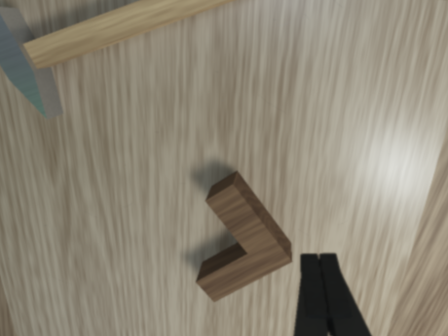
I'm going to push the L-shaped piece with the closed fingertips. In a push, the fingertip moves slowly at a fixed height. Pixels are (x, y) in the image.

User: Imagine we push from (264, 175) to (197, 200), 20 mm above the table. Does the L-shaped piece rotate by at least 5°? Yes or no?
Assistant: Yes
